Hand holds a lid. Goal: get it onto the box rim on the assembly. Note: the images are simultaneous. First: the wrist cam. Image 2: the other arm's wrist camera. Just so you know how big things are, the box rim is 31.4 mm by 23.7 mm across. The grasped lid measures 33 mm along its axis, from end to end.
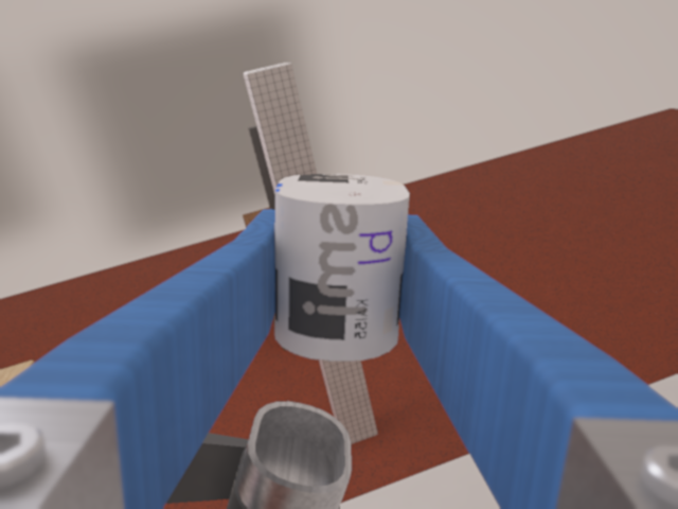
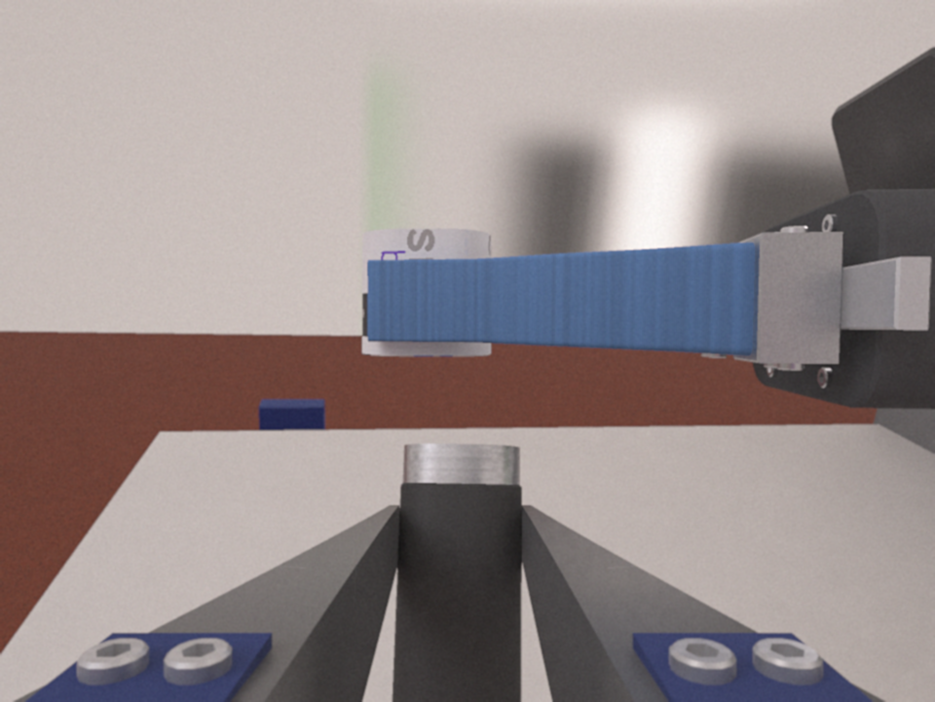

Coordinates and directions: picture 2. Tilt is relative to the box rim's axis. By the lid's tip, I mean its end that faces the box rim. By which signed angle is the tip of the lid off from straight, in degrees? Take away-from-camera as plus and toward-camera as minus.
+14°
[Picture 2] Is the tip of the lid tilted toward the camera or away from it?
away
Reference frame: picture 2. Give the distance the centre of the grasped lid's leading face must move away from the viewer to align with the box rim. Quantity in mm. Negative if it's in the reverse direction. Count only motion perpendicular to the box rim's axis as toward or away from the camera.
-2.0
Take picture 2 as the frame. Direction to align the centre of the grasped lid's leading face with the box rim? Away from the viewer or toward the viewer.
toward
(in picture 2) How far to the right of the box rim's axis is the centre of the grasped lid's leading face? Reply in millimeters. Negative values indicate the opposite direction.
-10.4
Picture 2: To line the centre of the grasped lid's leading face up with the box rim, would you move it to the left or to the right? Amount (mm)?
10.4 mm right
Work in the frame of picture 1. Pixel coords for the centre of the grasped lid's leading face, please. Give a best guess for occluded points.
[336, 325]
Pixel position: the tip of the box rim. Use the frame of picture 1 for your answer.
[301, 442]
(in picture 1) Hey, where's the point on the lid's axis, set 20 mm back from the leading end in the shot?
[339, 244]
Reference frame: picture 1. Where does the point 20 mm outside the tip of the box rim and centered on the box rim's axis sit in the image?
[326, 367]
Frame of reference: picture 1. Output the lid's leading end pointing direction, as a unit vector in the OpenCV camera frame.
[-0.04, 0.95, 0.30]
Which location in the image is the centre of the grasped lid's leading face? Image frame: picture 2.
[427, 354]
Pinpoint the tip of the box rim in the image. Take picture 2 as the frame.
[462, 446]
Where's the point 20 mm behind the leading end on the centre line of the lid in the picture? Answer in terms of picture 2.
[427, 282]
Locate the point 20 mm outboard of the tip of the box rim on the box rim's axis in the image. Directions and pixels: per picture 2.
[463, 374]
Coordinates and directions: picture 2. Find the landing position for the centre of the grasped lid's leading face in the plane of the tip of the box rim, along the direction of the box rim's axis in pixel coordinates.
[424, 446]
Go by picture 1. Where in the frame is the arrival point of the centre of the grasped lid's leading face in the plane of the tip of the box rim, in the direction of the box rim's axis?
[306, 416]
